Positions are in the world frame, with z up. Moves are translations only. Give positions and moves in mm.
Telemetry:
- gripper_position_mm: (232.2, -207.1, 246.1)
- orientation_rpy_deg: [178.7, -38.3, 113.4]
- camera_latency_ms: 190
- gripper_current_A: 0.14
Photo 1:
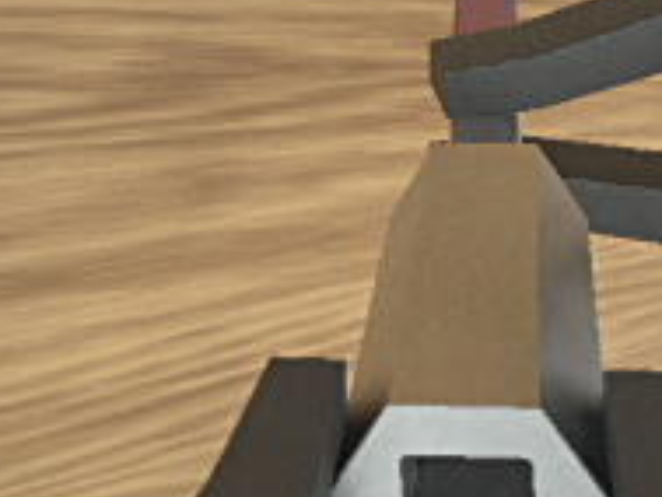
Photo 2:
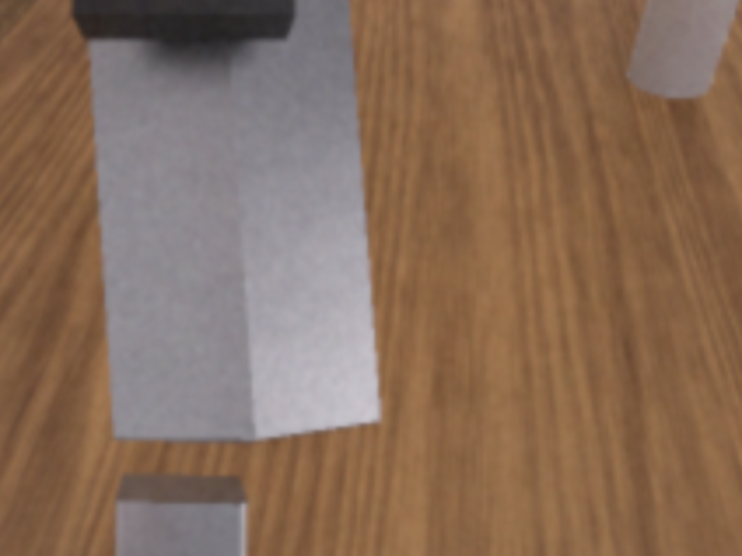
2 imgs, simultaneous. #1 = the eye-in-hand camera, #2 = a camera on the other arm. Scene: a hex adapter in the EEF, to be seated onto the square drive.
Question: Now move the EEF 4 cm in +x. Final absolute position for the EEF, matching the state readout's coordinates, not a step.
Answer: (272.2, -207.1, 246.1)
